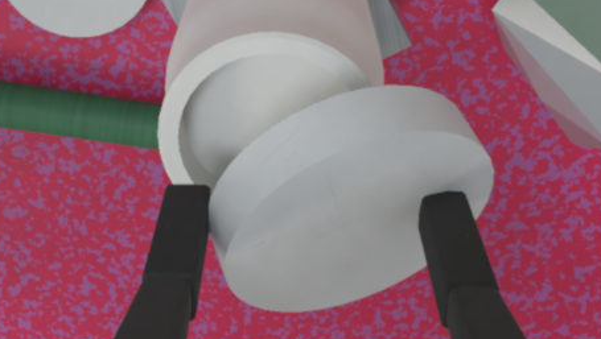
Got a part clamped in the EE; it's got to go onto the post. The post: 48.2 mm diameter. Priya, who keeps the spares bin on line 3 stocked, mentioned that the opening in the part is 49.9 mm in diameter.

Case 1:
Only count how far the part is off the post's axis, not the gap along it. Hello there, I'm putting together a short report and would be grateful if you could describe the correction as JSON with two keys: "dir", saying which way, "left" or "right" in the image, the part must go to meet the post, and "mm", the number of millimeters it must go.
{"dir": "left", "mm": 13.3}
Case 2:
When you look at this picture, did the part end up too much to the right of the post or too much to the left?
right
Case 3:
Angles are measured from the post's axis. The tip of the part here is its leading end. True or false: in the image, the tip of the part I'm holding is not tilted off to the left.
False
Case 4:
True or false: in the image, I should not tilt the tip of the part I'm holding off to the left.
True
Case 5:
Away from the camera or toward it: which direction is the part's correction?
Toward the camera.
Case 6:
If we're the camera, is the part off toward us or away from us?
away from us
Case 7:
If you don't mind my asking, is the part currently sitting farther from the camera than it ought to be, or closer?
farther
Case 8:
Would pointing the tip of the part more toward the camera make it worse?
Yes
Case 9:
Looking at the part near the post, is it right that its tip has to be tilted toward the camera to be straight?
No
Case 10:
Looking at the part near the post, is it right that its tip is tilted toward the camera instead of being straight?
Yes
